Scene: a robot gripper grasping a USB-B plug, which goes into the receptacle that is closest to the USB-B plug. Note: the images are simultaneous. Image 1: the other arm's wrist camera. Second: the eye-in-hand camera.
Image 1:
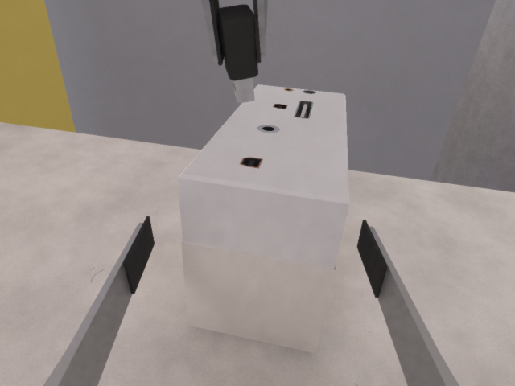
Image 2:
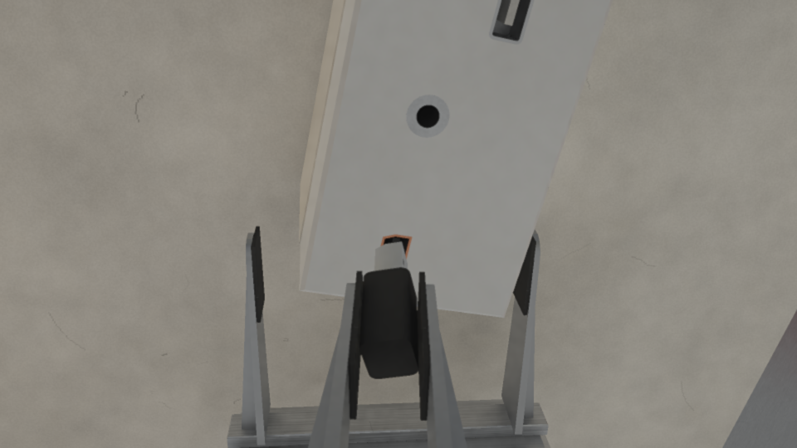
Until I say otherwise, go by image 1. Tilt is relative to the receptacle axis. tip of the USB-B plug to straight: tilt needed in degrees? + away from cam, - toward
-15°

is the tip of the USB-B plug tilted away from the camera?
yes

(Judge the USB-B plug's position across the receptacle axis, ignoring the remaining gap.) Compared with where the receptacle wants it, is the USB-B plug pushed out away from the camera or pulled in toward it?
Pushed out

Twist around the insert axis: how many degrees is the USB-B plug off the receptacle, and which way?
25°, counterclockwise

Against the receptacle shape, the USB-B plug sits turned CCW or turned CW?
CCW

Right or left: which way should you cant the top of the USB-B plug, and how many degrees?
Right, 7 degrees

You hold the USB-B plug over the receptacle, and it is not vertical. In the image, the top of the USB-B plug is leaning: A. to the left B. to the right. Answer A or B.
A

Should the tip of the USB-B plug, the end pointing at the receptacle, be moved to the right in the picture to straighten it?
No

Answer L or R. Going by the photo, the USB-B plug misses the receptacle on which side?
L
